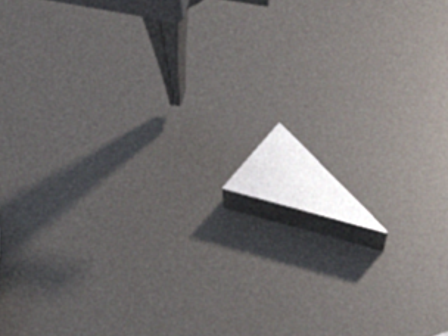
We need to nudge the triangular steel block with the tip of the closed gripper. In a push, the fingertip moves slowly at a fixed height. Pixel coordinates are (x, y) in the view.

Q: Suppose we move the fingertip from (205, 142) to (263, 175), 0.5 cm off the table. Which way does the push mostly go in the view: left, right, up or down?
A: right

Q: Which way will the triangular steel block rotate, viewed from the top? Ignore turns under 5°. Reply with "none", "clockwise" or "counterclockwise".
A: none
